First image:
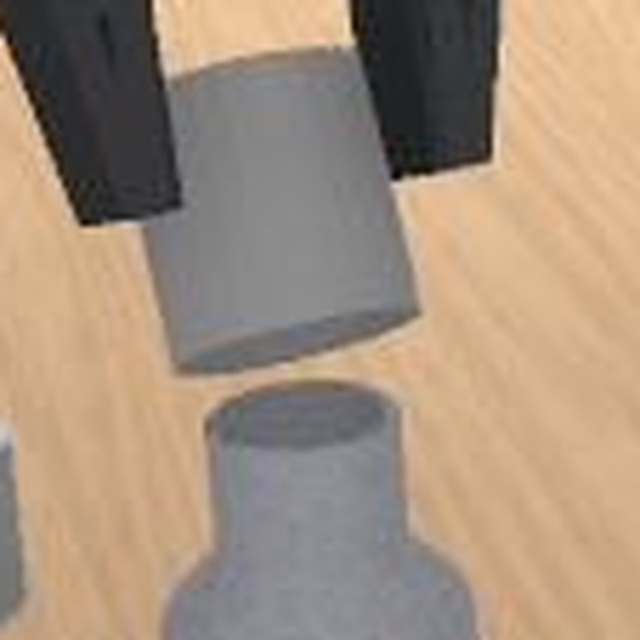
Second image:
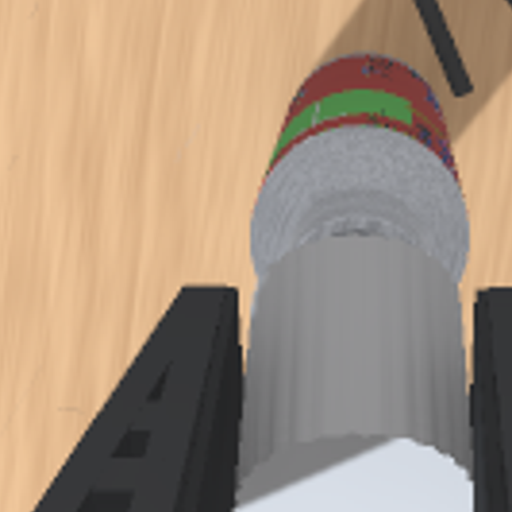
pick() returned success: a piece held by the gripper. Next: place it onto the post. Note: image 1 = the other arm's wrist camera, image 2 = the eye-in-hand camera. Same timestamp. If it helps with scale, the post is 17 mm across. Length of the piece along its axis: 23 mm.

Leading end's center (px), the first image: [299, 342]
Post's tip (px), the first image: [302, 414]
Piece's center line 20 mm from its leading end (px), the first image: [245, 119]
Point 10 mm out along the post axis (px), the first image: [293, 305]
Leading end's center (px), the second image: [356, 306]
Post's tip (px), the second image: [357, 290]
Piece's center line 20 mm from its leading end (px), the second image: [356, 475]
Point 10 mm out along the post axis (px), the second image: [356, 323]
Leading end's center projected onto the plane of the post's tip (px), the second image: [357, 284]
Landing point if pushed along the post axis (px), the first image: [304, 416]
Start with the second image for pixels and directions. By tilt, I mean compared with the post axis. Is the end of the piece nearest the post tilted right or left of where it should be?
left
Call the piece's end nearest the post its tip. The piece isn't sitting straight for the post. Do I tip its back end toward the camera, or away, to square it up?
Toward
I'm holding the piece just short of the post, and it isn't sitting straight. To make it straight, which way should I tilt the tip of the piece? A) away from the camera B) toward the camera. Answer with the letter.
A
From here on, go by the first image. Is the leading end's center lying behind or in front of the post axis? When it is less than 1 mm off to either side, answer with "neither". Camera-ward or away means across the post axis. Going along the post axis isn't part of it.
neither
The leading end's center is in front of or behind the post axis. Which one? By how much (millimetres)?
In front, 0.6 mm
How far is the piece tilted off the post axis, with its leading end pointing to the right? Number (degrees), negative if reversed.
+9.1
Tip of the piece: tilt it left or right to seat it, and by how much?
Left by 9.1°
